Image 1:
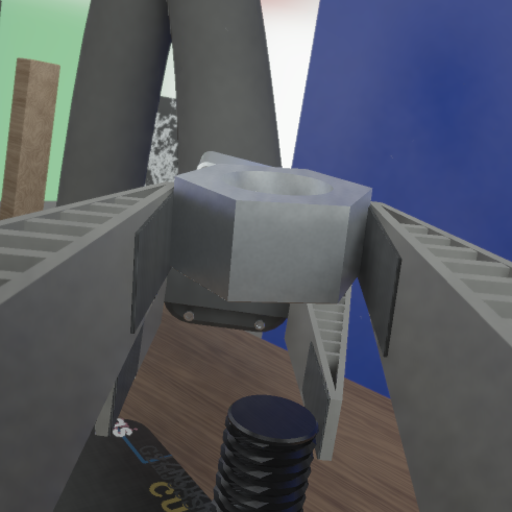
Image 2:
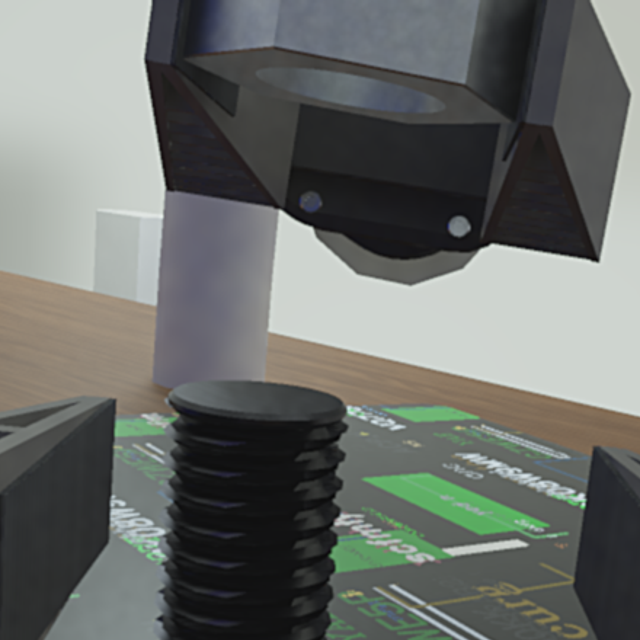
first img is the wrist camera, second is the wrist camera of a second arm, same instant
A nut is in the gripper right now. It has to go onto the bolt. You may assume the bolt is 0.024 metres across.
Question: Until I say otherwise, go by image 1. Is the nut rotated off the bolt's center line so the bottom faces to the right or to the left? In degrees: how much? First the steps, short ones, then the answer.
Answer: Bottom at [268, 269]
20 mm back along its center line: [276, 184]
If it were straight, that would be at [283, 183]
The difference has a component of 5.8 px to the left
At about 4.5 px/mm, that's 5.8 / 4.5 = 1.3 mm
Its back end leans asin(1.3 / 20) = 4° that way, so its bottom points to the right
=> right, 4°
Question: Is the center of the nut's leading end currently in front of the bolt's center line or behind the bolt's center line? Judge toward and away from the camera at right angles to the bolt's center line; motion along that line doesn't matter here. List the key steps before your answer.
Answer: Image 1: bottom at [268, 269], bolt at [273, 415]
Image 2: bottom at [351, 91], bolt at [259, 396]
Let g be the gap along the axis, d the offset away from image 1's camera, and s the offset to the right in image 1
s ≈ -7.2 mm
In image 1 it looks 30.4 mm out along the axis: 0.89 g + 0.45 d + 0.01 s = 30.4
In image 2 it looks 40.1 mm out along the axis: 0.98 g - 0.19 d + 0.04 s = 40.1
Solving: g = 39.3 mm, d = -10.0 mm
=> in front
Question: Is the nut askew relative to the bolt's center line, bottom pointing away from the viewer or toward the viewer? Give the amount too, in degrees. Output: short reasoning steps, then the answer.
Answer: If it were straight, the nut would be seen about 76° from end-on
It's seen about 70° from end-on
Its back end leans 76 - 70 = 6° toward the viewer, so its bottom points away from the viewer
=> away, 6°
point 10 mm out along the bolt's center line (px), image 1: [280, 378]
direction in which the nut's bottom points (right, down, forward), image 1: [-0.10, 0.97, 0.22]
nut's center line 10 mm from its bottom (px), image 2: [363, 12]
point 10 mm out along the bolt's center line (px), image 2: [264, 318]
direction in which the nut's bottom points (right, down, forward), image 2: [-0.16, 0.98, 0.12]
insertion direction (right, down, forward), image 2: [-0.09, 0.97, 0.21]
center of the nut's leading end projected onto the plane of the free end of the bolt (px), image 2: [326, 389]
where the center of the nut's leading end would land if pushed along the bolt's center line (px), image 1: [240, 430]
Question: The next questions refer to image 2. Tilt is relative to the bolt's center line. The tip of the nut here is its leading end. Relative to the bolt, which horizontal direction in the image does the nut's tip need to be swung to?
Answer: Right
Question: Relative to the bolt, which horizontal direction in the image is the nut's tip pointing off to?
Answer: Left
